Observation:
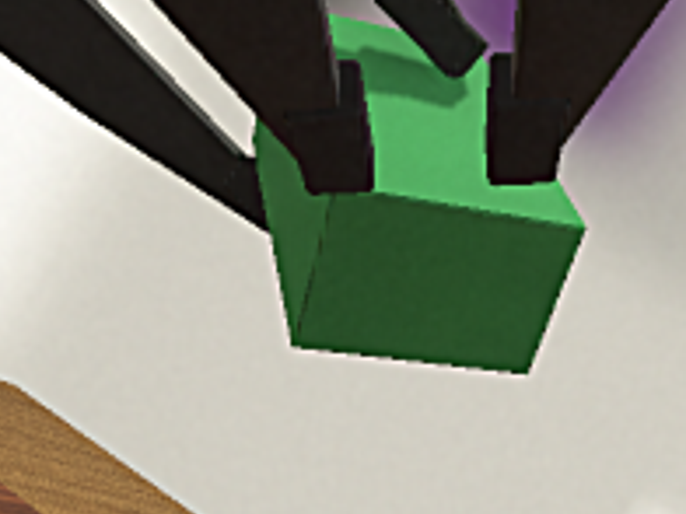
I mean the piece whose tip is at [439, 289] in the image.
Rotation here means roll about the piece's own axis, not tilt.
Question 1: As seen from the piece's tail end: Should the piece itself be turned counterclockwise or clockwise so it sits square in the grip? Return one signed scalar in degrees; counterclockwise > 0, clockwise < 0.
25
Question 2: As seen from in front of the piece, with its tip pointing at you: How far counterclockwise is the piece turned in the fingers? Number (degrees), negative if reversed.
25
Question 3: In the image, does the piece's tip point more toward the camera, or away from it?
Toward
